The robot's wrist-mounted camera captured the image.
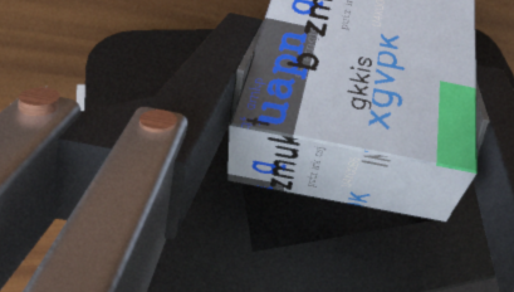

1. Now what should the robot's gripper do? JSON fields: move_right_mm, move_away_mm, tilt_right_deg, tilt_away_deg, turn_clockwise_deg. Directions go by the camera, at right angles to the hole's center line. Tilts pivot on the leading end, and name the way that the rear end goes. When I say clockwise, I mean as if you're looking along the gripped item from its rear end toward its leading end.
{"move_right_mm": -0.9, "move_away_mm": -0.8, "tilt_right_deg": 6, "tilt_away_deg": 5, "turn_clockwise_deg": -23}
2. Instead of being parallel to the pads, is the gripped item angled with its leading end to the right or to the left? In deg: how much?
0°
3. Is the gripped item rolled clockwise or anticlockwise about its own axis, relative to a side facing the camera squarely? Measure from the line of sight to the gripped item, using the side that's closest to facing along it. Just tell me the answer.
anticlockwise
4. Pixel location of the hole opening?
(332, 141)
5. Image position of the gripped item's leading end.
(353, 109)
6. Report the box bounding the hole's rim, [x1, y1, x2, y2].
[225, 62, 447, 252]
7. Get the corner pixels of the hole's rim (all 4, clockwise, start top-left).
(225, 69), (390, 62), (447, 217), (252, 252)
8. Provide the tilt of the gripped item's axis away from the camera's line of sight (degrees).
34°
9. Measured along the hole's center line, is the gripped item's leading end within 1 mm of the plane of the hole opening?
no
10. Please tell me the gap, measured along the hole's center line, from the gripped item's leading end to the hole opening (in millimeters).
13 mm
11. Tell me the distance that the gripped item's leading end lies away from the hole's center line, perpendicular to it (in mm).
1 mm
